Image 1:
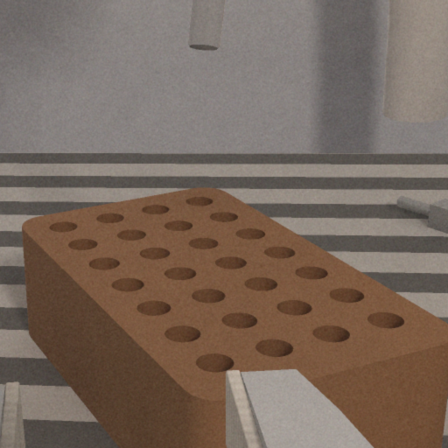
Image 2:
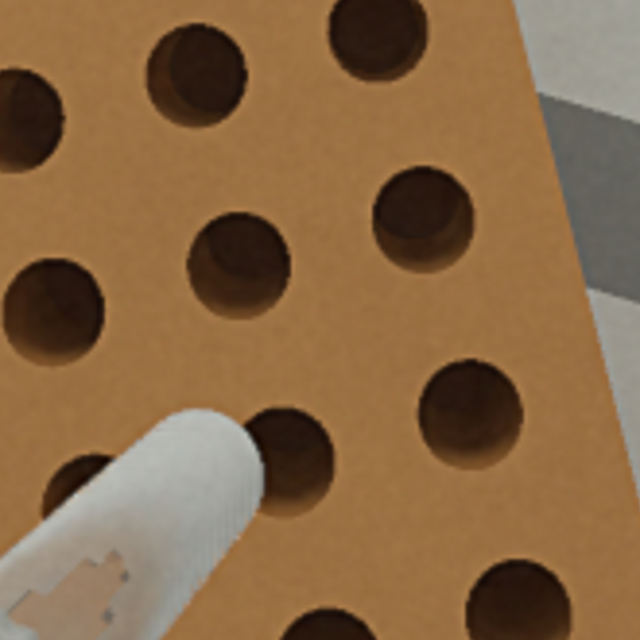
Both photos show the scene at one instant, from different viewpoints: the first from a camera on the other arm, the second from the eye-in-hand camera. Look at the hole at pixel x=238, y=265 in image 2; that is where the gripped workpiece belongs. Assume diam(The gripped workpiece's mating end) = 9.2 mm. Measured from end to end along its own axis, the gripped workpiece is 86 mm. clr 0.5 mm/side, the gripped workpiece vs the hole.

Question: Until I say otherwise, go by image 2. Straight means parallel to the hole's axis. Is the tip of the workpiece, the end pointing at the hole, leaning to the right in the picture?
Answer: Yes
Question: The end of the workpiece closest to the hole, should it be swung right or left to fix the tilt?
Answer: It should be swung left.
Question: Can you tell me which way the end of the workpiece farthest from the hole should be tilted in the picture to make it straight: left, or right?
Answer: Right
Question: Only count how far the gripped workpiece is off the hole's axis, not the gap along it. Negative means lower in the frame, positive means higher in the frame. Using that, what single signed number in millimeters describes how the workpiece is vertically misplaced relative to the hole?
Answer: -7.1 mm
